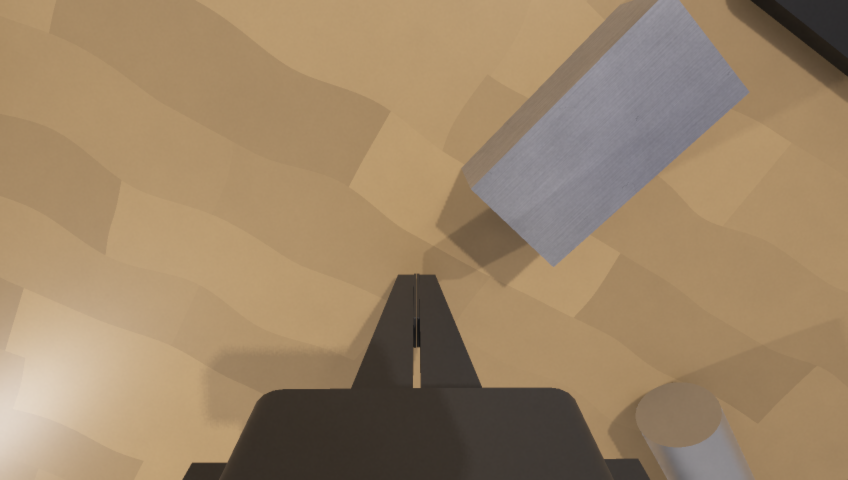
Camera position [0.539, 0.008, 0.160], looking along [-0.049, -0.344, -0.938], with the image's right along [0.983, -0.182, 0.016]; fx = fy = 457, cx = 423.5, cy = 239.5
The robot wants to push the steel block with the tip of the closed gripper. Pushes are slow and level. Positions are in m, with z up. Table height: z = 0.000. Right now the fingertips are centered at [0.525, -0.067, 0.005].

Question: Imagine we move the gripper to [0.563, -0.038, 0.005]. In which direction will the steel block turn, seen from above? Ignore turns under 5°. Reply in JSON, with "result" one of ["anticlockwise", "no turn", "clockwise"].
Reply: {"result": "no turn"}
